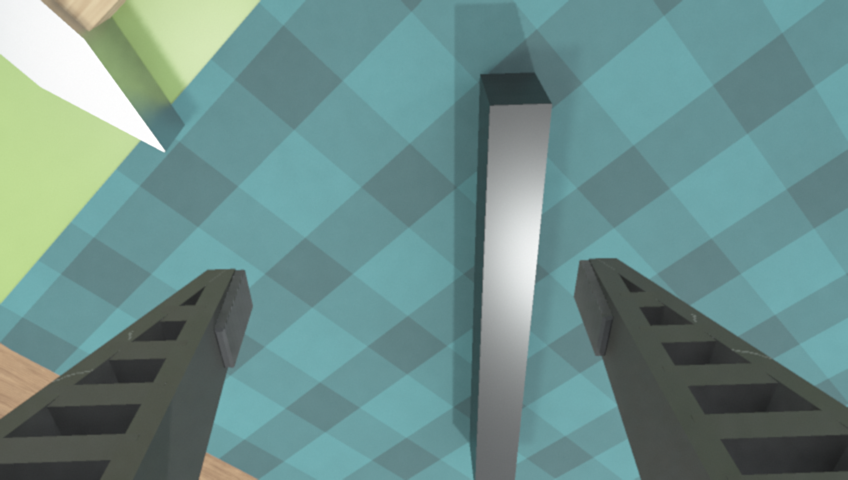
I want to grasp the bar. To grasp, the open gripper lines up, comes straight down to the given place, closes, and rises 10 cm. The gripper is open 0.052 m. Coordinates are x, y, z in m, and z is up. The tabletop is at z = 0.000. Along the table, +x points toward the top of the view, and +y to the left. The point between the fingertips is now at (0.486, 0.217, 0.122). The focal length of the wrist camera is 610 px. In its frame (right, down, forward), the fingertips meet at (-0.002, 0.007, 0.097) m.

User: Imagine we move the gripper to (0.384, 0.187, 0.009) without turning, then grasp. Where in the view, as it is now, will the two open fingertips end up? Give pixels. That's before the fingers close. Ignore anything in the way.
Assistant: (421, 309) and (548, 305)

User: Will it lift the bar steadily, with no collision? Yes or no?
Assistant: Yes
